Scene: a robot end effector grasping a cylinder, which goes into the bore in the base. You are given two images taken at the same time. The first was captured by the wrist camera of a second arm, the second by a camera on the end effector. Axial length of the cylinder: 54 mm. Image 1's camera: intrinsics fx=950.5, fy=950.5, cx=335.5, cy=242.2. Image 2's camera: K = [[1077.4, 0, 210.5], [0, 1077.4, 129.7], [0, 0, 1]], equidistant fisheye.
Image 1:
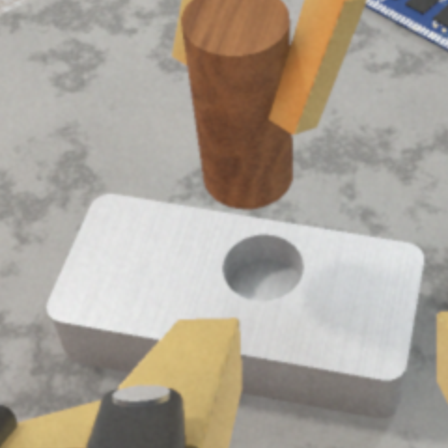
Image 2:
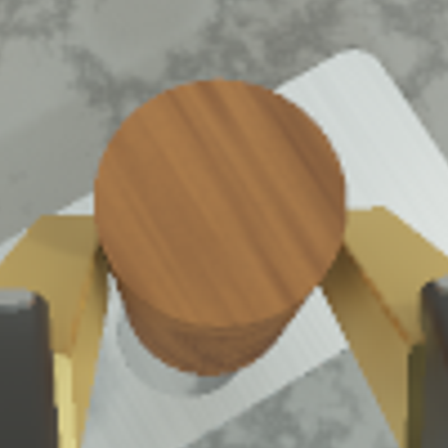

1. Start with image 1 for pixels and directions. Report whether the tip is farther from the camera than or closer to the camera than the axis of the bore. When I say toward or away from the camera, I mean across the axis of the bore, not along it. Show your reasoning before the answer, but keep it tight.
Tip at (248, 174), bore at (263, 267)
Gap along the axis ≈ 40.6 mm
Pushed straight in, it lands at (255, 261)
Its miss has a component of 6.0 px farther from the camera
Scale that way ≈ 2.69 px/mm
Offset = 6.0 / 2.69 = 2.2 mm
Answer: farther
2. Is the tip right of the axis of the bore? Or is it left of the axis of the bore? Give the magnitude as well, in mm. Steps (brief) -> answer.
Tip at (248, 174), bore at (263, 267)
Gap along the axis ≈ 40.6 mm
Pushed straight in, it lands at (255, 261)
Its miss has a component of 7.4 px left
Scale that way ≈ 3.31 px/mm
Offset = 7.4 / 3.31 = 2.2 mm
Answer: 2.2 mm left
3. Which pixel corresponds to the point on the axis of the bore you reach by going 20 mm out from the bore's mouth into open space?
(260, 226)
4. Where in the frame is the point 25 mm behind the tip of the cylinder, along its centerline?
(243, 108)
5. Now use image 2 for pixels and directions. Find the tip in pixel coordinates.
(208, 291)
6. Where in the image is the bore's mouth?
(185, 329)
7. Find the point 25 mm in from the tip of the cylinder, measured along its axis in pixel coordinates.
(213, 257)
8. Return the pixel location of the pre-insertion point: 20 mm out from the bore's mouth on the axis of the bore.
(185, 313)
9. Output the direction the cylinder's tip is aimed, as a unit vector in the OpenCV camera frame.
[-0.03, 0.31, 0.95]
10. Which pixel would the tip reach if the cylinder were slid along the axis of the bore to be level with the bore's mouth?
(203, 328)
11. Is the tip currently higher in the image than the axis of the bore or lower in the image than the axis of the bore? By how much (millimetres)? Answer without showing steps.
0.2 mm higher
